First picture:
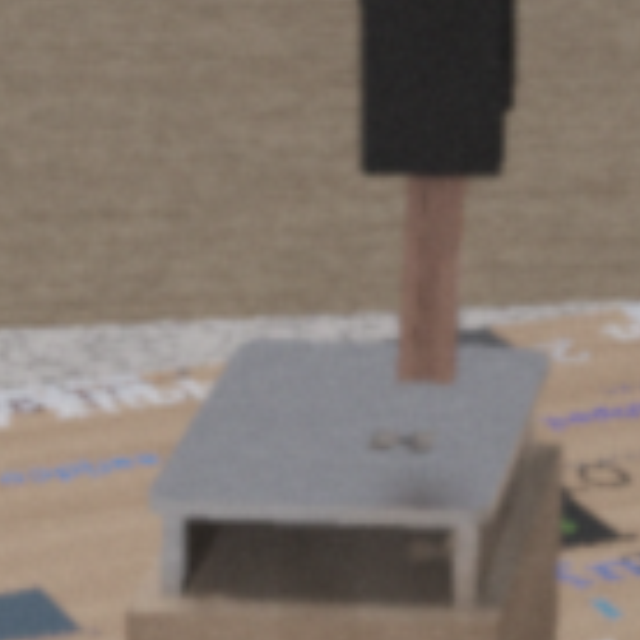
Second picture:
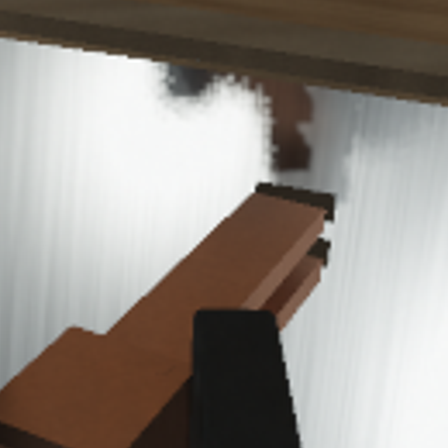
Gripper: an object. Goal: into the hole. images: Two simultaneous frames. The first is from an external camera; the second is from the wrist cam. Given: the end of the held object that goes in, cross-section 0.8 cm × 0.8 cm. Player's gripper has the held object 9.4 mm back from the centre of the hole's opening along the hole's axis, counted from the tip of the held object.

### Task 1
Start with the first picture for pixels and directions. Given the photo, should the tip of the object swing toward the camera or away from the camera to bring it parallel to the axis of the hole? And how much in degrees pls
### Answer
15° away
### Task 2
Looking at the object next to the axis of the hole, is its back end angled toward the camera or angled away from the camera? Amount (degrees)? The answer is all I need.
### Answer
15° away
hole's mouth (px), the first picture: (402, 441)
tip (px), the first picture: (426, 382)
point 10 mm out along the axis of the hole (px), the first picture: (404, 377)
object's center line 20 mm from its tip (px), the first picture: (432, 248)
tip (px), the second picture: (286, 235)
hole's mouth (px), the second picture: (291, 224)
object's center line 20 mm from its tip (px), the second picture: (206, 324)
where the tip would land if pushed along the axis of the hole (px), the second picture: (294, 198)
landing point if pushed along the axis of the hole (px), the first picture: (424, 441)
